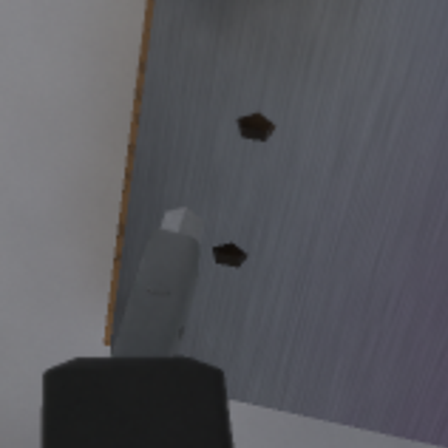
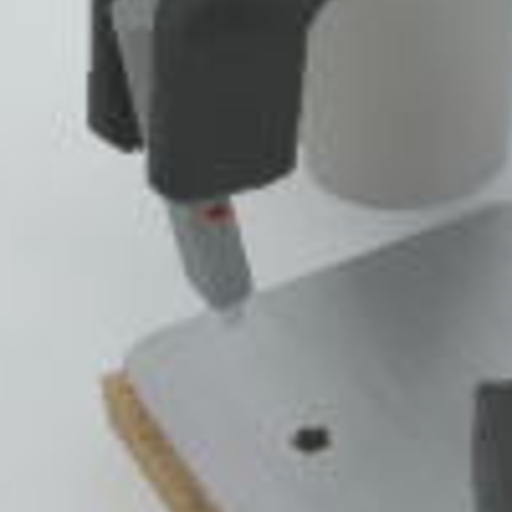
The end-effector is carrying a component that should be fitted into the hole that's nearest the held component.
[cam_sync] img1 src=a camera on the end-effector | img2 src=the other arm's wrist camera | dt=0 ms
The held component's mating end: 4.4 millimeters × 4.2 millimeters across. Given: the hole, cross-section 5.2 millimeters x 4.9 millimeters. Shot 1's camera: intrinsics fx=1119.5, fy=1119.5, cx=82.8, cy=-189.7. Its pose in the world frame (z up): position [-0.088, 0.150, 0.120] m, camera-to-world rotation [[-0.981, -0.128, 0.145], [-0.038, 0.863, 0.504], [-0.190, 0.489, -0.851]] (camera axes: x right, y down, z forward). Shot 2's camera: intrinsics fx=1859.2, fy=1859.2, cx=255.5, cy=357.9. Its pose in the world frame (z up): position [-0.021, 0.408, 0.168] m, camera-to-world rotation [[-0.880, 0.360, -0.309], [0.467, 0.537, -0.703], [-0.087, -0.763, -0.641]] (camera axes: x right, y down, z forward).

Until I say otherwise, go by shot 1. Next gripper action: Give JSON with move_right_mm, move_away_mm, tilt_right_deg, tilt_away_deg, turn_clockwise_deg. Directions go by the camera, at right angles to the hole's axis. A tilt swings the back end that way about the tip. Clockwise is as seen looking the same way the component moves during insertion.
{"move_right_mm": 7.1, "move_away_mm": 4.2, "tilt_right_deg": 7, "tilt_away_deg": 0, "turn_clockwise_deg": 4}
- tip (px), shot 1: (185, 220)
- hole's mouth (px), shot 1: (255, 127)
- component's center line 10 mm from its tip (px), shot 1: (163, 295)
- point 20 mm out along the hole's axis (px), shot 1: (245, 257)
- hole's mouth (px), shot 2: (311, 439)
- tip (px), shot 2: (229, 317)
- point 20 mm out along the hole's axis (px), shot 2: (299, 312)
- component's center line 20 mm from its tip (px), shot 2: (193, 184)
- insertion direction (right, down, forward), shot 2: [0.09, 0.76, 0.64]
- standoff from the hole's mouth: 19.9 mm
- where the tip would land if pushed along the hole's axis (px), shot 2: (244, 442)
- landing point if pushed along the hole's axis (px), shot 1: (202, 95)
